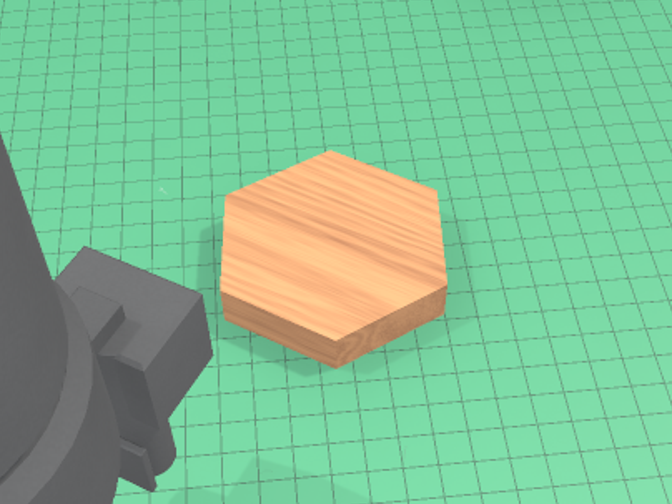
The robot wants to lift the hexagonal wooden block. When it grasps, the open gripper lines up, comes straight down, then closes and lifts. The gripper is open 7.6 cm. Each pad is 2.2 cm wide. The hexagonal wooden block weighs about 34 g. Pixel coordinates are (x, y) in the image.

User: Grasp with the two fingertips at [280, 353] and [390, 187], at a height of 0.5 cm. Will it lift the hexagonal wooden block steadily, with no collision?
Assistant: Yes.
